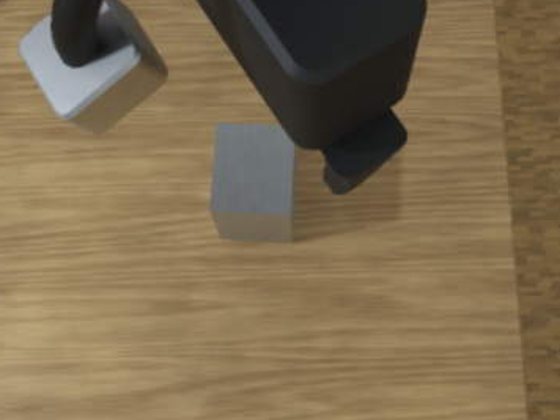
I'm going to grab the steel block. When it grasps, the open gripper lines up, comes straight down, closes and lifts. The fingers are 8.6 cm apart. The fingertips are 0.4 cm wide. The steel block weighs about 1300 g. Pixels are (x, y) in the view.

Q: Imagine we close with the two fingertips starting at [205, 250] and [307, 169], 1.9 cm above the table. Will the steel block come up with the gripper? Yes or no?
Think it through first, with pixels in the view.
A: Way in: clear.
The fingers overlap it by 4.1 cm from their tips.
They meet a corner or a slope.
That's too steep for friction to hold.
Answer: No
